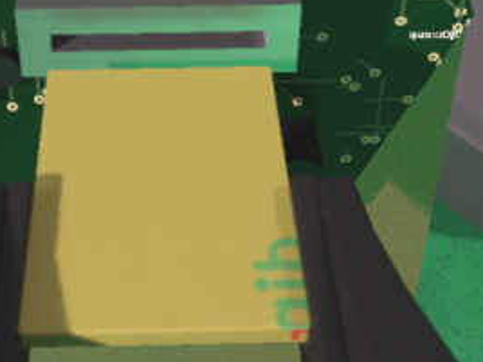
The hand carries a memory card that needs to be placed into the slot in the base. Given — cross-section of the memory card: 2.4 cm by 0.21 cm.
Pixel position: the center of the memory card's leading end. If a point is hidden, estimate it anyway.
(159, 74)
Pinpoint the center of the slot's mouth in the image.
(158, 41)
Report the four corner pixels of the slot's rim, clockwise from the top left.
(49, 34), (267, 30), (266, 48), (51, 52)
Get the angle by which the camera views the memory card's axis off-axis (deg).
42 degrees
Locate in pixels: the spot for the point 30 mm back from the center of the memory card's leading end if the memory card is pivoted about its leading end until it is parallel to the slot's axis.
(163, 316)
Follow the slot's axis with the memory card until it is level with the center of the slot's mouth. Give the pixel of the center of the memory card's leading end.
(158, 40)
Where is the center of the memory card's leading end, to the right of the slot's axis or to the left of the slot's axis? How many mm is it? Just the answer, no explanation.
0.0 mm
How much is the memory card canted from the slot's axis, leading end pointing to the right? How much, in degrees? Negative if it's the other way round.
0
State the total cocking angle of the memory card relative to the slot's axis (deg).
0 degrees
